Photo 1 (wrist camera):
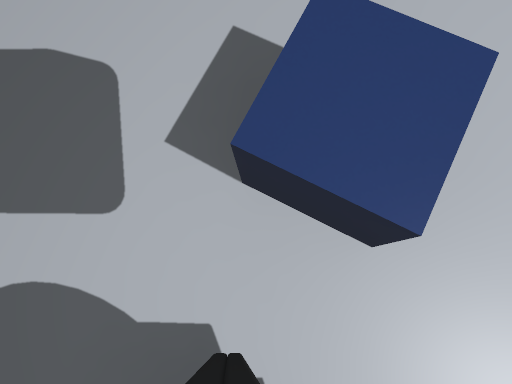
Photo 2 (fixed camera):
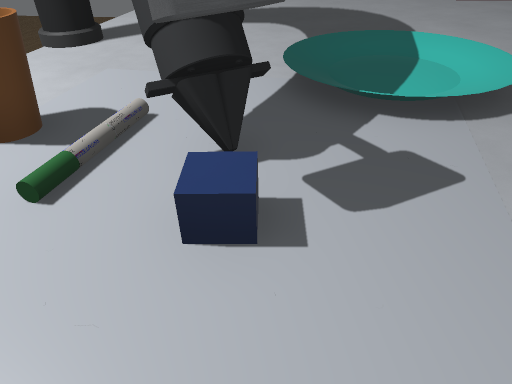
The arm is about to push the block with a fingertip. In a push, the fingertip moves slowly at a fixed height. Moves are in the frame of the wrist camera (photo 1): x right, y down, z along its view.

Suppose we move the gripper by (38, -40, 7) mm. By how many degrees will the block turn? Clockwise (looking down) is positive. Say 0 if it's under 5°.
-23
